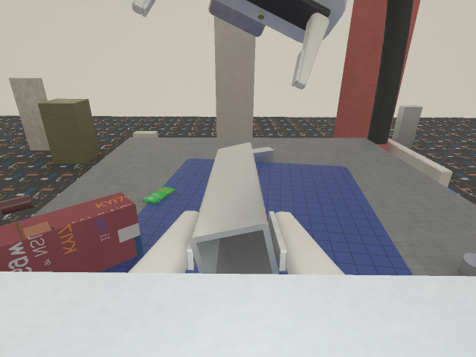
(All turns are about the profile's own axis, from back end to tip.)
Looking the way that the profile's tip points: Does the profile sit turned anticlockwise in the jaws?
Yes

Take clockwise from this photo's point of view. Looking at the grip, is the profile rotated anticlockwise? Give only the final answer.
Yes

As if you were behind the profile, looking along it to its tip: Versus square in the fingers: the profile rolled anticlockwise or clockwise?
Anticlockwise

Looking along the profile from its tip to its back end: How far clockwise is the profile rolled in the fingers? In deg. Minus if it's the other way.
13.2
